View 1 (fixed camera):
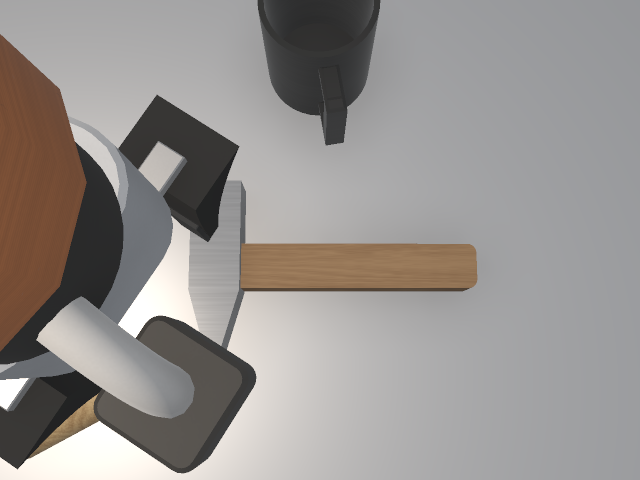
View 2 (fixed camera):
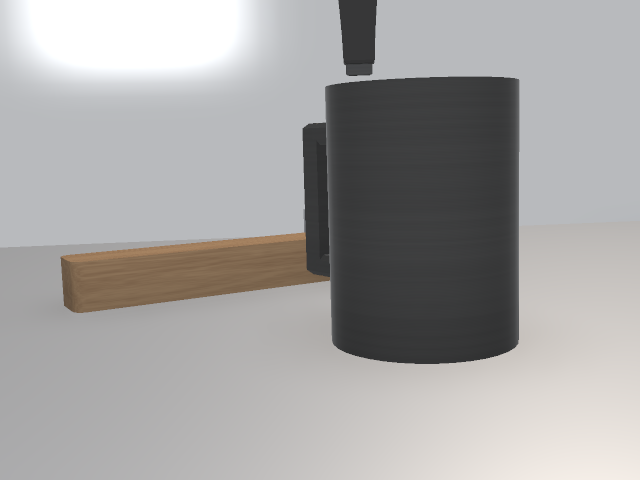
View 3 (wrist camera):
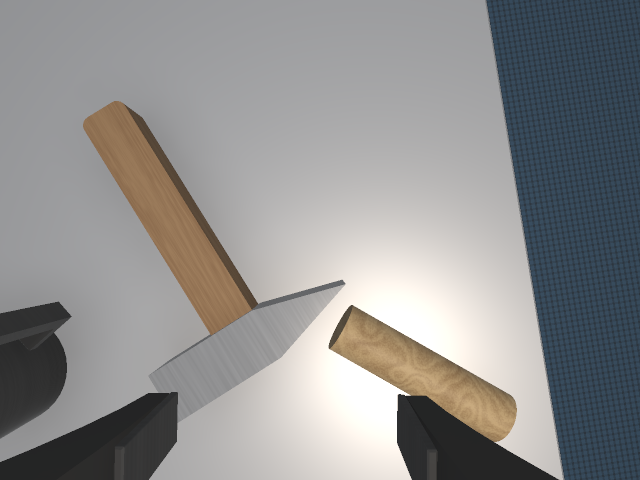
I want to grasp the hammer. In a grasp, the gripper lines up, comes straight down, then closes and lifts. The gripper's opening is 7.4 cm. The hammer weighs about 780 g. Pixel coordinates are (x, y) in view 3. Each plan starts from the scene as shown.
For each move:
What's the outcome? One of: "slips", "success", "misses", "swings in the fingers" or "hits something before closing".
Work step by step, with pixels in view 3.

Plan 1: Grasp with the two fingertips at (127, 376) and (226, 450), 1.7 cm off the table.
Way in: clear.
The fingers overlap it by 1.4 cm from their tips.
They meet a corner or a slope.
That's too steep for friction to hold.
Answer: slips

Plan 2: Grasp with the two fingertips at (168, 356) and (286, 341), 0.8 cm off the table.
Way in: a finger hits the hammer at (281, 338).
Answer: hits something before closing
